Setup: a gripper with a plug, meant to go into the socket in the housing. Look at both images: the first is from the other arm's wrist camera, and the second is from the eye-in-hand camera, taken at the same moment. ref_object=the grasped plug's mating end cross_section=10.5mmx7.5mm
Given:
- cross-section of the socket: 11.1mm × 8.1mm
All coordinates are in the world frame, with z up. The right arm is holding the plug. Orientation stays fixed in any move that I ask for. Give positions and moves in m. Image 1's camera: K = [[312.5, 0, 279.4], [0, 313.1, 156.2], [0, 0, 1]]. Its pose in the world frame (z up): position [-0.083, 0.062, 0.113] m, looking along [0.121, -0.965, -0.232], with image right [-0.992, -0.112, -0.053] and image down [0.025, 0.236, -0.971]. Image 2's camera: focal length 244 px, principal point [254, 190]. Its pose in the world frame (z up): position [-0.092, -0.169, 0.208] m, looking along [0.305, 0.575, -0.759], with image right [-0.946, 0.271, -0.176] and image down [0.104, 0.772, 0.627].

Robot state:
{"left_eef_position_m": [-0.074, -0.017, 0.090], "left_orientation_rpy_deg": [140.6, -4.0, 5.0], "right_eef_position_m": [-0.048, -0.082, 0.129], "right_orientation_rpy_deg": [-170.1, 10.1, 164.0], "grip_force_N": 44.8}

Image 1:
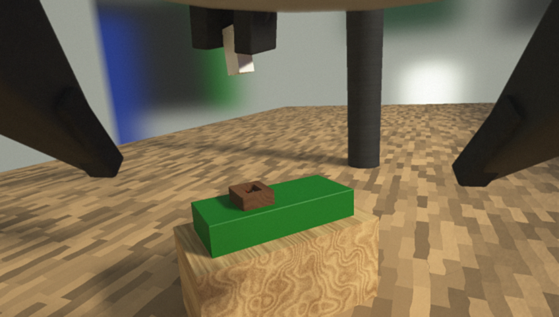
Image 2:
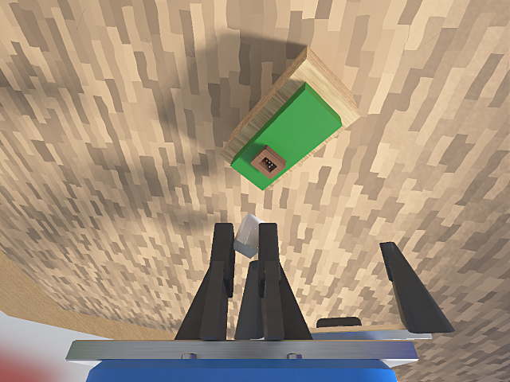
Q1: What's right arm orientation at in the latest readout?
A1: [-170.1, 10.1, 164.0]
